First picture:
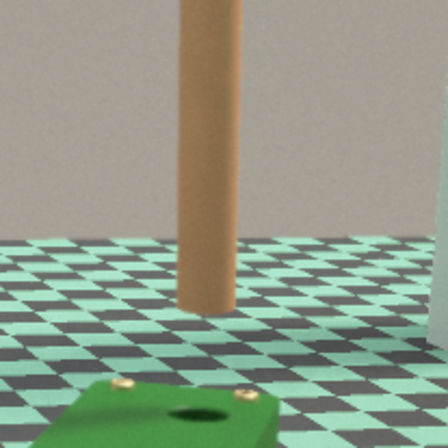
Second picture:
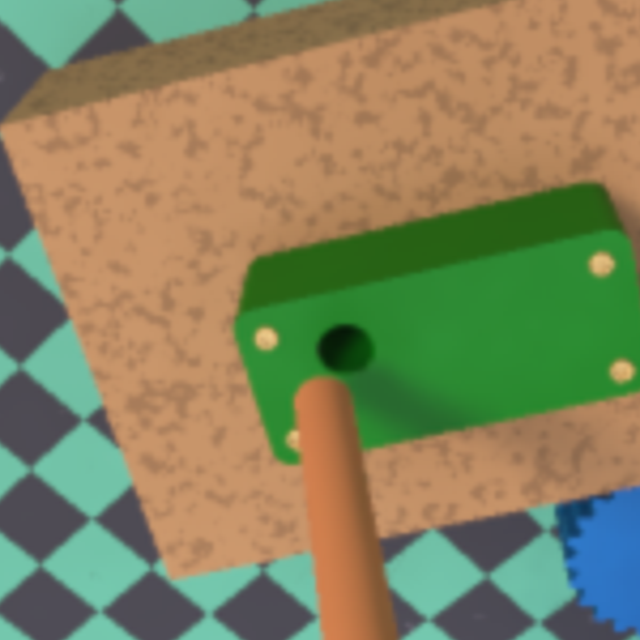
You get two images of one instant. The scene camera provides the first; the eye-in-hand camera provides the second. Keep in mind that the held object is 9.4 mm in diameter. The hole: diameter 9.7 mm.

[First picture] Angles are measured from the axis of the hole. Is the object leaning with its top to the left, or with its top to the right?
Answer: Top to the left
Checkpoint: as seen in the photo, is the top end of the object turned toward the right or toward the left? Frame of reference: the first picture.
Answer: left
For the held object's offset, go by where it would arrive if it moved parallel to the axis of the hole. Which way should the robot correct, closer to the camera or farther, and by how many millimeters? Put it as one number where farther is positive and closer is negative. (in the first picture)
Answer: -3 mm
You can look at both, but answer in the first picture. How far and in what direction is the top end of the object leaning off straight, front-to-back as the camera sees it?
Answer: 6° toward the camera
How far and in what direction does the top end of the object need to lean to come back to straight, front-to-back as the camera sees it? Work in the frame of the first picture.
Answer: 6° away from the camera
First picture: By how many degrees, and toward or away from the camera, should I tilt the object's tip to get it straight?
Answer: 6 degrees, toward the camera.
